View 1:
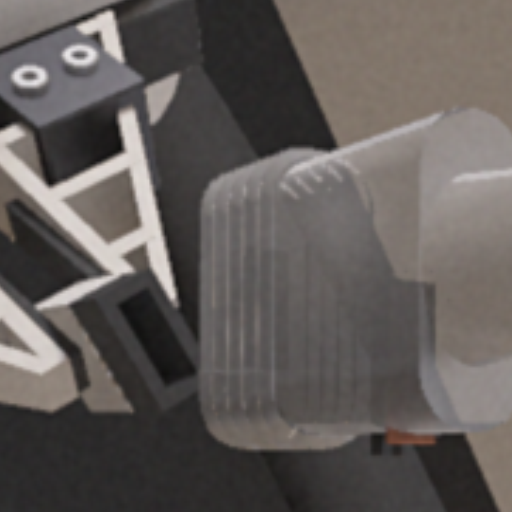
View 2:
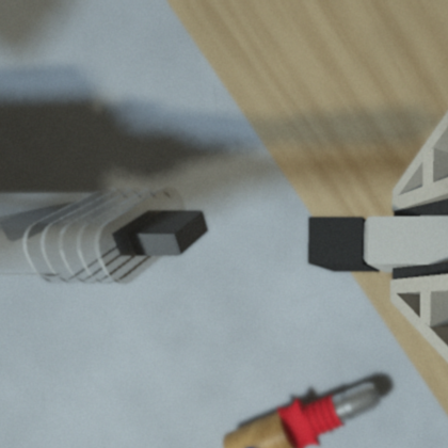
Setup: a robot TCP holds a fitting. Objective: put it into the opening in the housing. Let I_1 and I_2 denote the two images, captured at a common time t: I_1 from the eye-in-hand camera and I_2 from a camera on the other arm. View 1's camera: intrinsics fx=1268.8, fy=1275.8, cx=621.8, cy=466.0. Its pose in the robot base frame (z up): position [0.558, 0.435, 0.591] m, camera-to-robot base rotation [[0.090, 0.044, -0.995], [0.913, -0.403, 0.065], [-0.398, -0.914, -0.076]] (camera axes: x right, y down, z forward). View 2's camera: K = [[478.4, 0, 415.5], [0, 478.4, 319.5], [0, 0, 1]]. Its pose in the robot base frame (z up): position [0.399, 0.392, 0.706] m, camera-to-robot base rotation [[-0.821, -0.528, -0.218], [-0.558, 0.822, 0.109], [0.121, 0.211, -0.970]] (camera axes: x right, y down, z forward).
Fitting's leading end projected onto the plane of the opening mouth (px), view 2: [317, 232]
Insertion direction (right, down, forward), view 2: [0.99, 0.02, -0.12]
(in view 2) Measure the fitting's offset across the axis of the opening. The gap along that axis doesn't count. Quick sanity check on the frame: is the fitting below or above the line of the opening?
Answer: Above
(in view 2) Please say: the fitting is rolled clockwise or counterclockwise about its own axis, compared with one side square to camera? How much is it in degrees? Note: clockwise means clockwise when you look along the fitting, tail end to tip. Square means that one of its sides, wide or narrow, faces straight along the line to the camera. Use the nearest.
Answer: Clockwise, 23°
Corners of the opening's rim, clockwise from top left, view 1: [115, 304], [147, 286], [198, 373], [168, 391]
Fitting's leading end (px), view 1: [218, 317]
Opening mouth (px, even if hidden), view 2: [322, 246]
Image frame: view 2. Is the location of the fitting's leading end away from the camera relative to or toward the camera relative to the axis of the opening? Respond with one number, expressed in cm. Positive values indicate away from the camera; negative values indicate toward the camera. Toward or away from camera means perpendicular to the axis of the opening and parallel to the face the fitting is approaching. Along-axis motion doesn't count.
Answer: -0.23
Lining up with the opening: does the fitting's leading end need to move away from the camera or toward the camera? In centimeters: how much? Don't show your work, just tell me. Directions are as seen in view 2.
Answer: Away, 0.23 cm
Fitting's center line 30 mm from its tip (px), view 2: [43, 231]
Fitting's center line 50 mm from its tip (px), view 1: [503, 265]
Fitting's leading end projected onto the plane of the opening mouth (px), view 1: [130, 328]
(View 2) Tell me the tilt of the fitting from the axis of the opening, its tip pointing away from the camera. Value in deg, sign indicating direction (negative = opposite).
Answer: 1
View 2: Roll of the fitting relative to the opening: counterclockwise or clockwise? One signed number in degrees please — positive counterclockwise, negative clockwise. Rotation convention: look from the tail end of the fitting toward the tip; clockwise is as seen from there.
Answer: -33
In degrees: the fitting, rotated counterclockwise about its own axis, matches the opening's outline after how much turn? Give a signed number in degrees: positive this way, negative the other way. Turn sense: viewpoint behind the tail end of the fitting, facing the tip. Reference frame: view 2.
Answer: 33
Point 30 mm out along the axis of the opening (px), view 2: [170, 246]
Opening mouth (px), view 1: [158, 339]
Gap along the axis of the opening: 2.39 cm
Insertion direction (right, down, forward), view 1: [-0.67, -0.03, 0.74]
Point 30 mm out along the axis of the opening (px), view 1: [275, 327]
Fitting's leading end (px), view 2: [192, 232]
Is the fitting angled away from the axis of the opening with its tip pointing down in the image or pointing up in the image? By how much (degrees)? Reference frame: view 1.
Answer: Down, 1°
